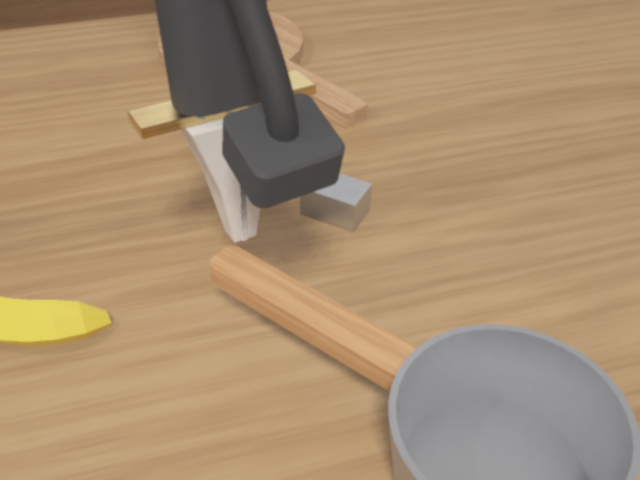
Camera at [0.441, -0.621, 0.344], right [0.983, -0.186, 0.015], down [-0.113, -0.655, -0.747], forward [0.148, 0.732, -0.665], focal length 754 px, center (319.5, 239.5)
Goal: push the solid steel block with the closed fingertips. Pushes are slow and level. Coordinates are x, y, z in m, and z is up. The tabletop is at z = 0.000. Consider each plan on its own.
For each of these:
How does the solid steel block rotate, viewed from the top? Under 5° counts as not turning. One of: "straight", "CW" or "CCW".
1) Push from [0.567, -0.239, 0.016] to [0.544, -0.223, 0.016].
straight
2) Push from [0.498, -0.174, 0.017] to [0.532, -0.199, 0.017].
CW
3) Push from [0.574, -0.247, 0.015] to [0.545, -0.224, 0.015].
straight
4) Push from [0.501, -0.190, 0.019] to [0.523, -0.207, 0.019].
straight
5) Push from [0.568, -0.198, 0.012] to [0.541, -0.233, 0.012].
CW
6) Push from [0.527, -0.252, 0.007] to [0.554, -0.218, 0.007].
CCW
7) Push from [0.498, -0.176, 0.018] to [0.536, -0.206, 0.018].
CW
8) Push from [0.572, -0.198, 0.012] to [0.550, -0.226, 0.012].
CW
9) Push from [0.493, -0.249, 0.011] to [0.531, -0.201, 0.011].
CW
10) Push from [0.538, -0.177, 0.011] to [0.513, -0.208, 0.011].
CCW
